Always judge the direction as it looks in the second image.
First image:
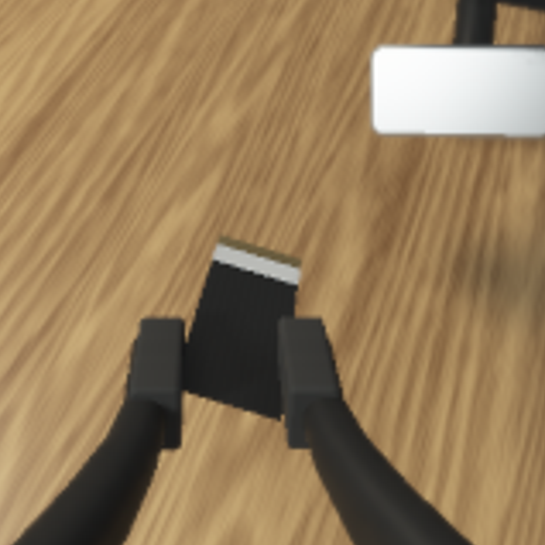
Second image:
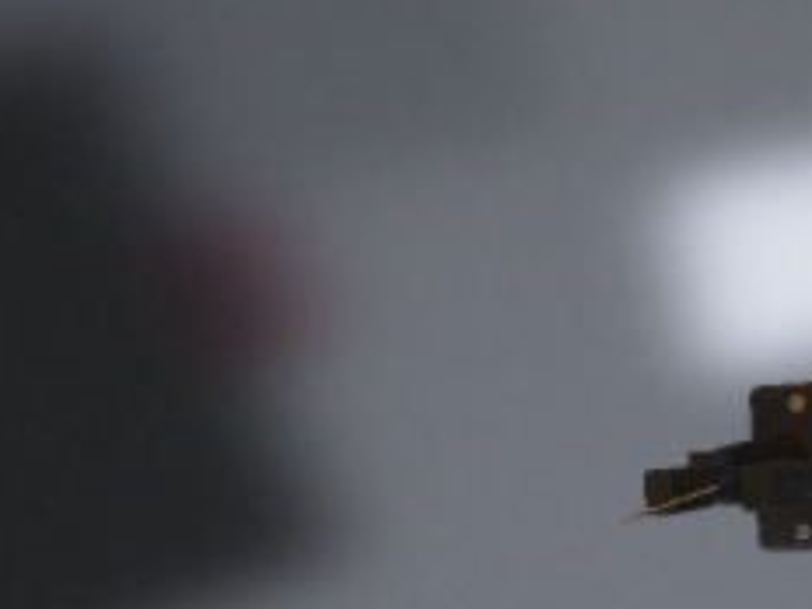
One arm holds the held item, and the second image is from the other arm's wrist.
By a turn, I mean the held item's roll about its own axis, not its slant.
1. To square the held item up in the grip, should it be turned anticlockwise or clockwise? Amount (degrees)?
clockwise, 15 degrees

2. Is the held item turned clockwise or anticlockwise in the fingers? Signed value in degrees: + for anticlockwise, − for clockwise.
15
